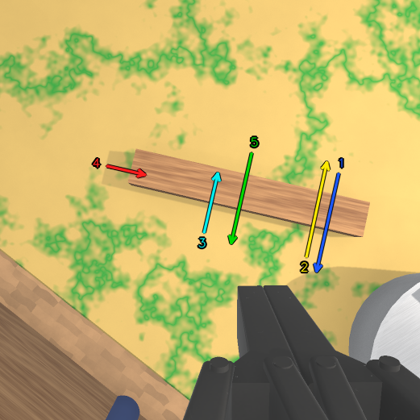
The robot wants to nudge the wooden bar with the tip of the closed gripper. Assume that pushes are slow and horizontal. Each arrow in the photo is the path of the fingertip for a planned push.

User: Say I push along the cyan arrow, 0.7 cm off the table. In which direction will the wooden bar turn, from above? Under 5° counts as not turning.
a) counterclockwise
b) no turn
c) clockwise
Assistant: c

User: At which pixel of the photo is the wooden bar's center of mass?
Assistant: [247, 193]

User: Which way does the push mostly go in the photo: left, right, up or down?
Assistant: up

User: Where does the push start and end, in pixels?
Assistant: From [204, 232] to [217, 173]
